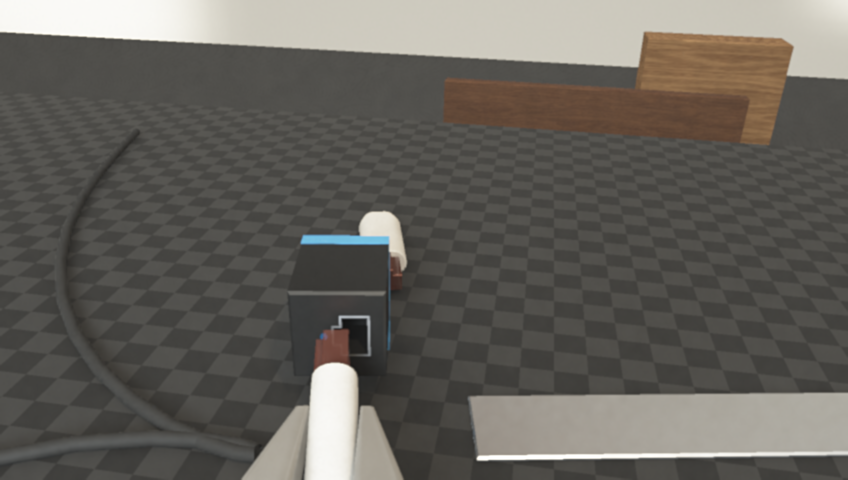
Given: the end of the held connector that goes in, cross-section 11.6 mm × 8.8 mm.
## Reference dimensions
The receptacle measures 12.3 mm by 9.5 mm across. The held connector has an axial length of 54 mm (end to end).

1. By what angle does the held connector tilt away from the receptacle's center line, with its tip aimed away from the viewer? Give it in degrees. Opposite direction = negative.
-8.7
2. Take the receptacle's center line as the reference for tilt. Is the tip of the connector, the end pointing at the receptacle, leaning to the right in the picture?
No
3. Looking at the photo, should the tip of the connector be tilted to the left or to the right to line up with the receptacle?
To the right.
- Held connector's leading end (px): (337, 344)
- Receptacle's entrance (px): (354, 336)
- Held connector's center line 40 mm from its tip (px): (332, 468)
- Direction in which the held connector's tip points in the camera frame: [-0.08, -0.59, 0.81]
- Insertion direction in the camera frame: [-0.02, -0.45, 0.89]
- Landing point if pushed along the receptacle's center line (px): (338, 336)
